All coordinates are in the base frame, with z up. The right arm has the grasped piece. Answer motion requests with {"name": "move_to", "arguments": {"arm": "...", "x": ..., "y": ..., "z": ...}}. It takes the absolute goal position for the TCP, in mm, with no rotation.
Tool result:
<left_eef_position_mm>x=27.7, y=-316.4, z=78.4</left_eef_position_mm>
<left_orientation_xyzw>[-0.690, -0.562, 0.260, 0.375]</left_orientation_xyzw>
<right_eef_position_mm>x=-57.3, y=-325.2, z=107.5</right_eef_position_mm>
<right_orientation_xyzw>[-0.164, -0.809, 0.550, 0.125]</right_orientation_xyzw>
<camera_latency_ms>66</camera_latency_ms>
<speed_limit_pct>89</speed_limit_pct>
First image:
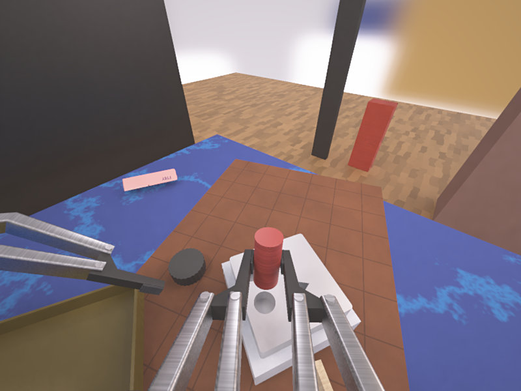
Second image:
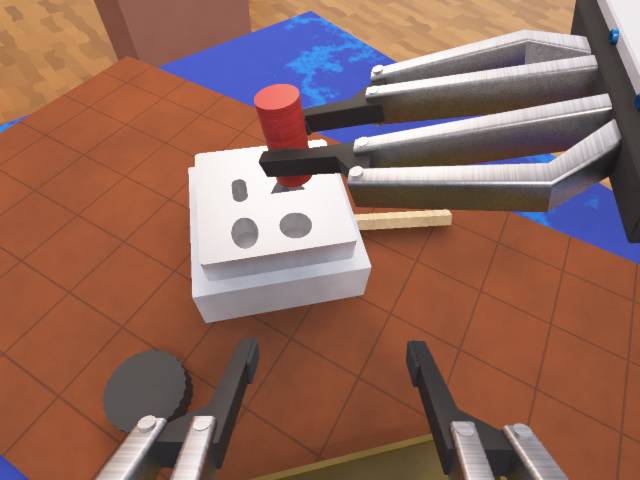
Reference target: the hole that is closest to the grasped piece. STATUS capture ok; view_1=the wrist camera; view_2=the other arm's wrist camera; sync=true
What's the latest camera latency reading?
66 ms

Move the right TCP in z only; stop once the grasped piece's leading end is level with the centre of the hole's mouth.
{"name": "move_to", "arguments": {"arm": "right", "x": -57.3, "y": -325.2, "z": 67.8}}

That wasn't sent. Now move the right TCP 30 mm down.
{"name": "move_to", "arguments": {"arm": "right", "x": -57.3, "y": -325.2, "z": 77.5}}
